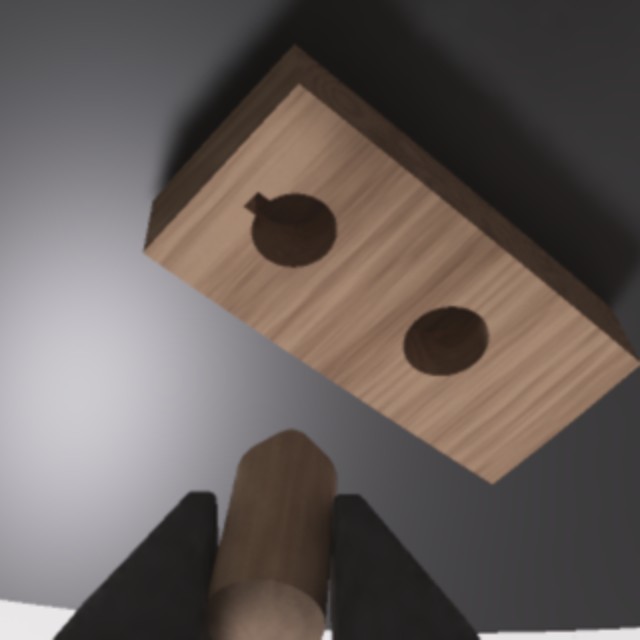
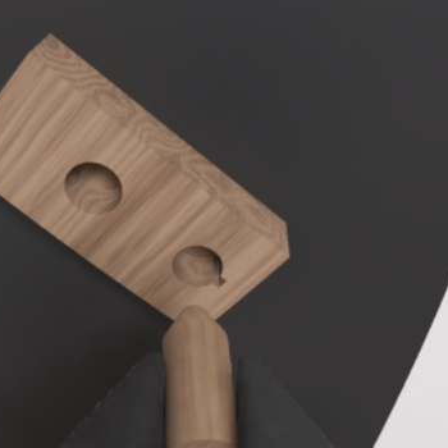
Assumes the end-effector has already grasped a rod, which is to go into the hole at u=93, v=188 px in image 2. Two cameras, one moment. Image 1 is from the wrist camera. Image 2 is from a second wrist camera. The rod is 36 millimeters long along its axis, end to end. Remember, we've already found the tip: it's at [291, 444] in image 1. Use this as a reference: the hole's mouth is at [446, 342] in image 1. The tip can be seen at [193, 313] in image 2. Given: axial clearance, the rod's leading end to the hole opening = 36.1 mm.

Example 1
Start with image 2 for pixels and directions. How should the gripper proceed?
Tilt the rod's tail end 9 degrees left and 6 degrees closer to the camera, pivoting on its tip. Move the rod 30.5 mm left and 2.0 mm closer to the camera. Then guide it straight in.
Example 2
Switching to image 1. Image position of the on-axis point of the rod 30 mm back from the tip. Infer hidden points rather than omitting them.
[269, 589]
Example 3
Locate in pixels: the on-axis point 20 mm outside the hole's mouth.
[466, 415]
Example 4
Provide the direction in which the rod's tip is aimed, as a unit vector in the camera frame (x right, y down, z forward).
[0.10, -0.31, 0.95]
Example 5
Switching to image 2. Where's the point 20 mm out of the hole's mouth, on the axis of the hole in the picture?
[75, 229]
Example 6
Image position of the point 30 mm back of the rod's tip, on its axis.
[201, 431]
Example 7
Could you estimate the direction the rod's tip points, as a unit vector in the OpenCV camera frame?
[-0.06, -0.54, 0.84]
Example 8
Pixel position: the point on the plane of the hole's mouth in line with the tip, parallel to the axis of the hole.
[203, 225]
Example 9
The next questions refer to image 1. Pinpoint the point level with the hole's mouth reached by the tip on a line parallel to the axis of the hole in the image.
[284, 300]
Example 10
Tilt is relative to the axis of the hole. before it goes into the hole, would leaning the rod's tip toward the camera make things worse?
no
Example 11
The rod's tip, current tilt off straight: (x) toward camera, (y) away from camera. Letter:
y
